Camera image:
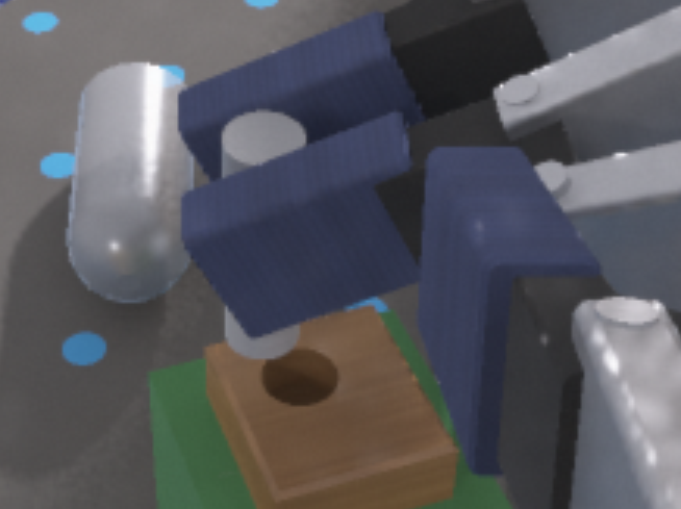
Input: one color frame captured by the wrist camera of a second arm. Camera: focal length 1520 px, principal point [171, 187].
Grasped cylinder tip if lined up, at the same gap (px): [300, 331]
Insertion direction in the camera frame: [0.04, 0.75, 0.66]
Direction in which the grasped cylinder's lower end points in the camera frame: [0.03, 0.74, 0.68]
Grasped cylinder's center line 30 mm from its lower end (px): [263, 176]
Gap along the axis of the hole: 10 mm
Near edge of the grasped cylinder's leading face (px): [261, 359]
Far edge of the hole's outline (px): [299, 347]
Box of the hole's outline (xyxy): [260, 347, 338, 406]
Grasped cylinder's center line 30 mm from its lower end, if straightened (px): [262, 172]
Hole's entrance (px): [299, 376]
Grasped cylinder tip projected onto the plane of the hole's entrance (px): [261, 376]
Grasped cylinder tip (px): [261, 331]
